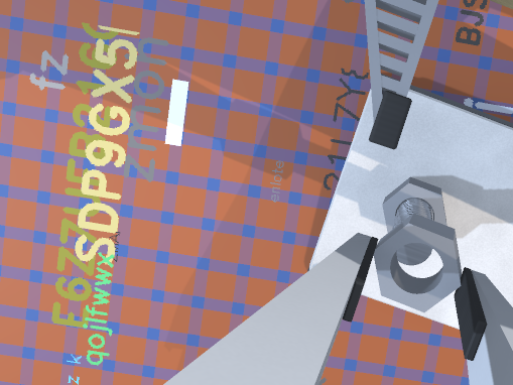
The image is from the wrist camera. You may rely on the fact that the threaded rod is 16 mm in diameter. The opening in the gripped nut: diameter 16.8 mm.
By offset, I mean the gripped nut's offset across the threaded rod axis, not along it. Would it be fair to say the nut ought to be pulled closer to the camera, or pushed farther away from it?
pulled
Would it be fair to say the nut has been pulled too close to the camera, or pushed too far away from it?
pushed
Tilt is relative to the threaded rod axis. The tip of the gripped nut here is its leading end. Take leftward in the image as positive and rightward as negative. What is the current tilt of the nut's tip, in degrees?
-5°
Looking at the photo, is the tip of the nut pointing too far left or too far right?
It's pointing too far right.
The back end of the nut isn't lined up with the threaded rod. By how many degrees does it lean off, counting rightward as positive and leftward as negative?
-5°
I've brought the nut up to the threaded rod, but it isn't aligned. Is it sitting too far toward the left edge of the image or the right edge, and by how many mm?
The right edge, 3.7 mm
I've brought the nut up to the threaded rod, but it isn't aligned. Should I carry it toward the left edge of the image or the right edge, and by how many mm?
The left edge, 3.7 mm
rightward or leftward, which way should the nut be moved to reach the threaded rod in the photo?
leftward
